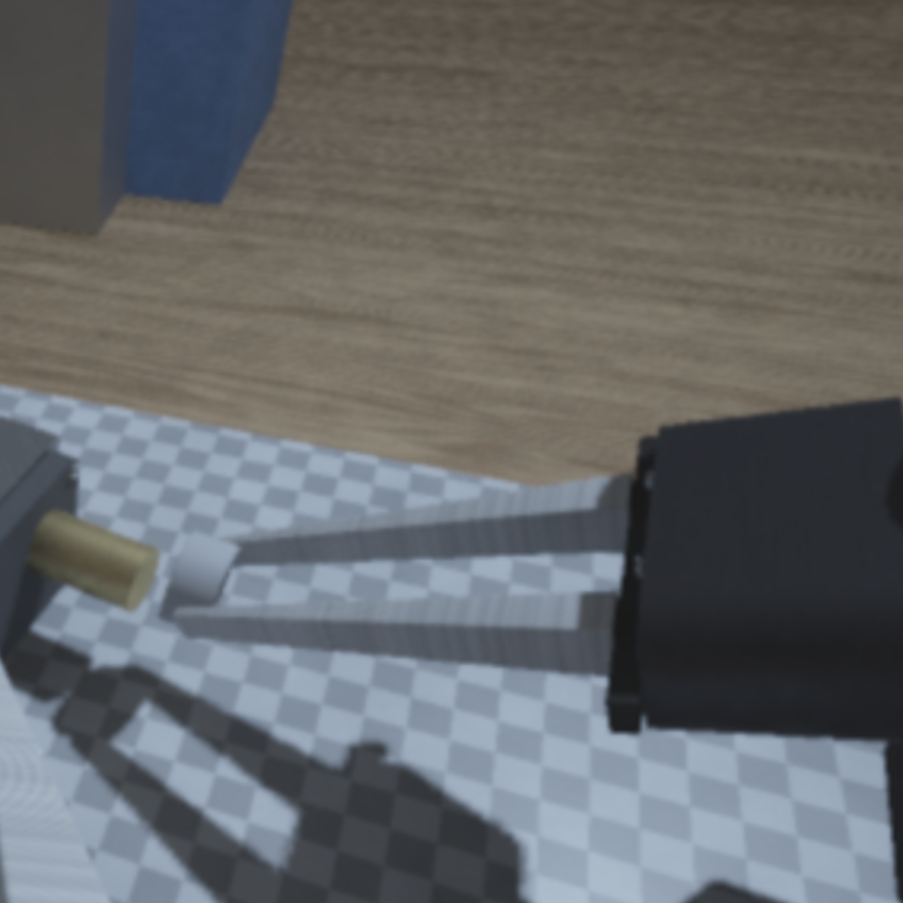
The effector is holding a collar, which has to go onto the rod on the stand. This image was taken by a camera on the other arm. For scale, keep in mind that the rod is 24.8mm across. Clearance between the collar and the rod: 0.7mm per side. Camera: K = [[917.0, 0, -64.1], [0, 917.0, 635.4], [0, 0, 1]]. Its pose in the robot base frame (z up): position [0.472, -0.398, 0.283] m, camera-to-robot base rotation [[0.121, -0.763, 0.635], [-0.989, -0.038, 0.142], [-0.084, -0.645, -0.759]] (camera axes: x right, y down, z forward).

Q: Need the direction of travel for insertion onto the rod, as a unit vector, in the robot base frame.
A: [0.47, 0.88, 0.00]
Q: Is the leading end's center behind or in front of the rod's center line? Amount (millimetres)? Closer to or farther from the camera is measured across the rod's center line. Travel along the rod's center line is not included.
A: Unclear from this view: somewhere between 14 mm in front and 4 mm behind. I'd look again from closer, or from another side.
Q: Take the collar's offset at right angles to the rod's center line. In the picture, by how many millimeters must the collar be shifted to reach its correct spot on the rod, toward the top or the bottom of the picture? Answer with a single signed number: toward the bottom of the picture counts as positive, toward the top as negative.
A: +6 mm
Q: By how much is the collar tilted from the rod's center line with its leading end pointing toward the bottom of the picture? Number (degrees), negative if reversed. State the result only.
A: +0.9
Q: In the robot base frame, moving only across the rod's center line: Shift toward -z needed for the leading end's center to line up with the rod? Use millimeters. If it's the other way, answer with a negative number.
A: +9
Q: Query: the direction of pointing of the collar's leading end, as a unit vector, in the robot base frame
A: [0.37, 0.92, 0.09]
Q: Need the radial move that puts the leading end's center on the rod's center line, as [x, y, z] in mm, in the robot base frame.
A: [-0.1, 0.1, -8.6]
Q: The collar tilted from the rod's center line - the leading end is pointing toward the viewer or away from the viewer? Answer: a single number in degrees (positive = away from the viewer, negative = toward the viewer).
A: -7.6
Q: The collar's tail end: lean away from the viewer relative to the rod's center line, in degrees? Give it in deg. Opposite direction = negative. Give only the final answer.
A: +7.6
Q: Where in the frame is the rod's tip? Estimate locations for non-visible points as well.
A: (144, 580)
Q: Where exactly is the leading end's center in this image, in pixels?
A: (176, 575)
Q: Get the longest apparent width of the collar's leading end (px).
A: 95 px
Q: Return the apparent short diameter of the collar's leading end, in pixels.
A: 9 px
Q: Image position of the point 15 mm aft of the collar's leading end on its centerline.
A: (218, 590)
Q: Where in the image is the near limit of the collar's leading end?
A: (172, 572)
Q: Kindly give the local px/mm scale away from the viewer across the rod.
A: 0.7
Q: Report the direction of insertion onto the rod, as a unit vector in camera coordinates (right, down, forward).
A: [-0.82, -0.39, 0.42]
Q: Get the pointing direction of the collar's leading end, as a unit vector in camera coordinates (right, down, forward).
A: [-0.88, -0.38, 0.30]
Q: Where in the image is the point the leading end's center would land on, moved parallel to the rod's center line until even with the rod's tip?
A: (146, 563)
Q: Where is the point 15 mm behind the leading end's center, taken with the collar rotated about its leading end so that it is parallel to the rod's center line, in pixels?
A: (217, 591)
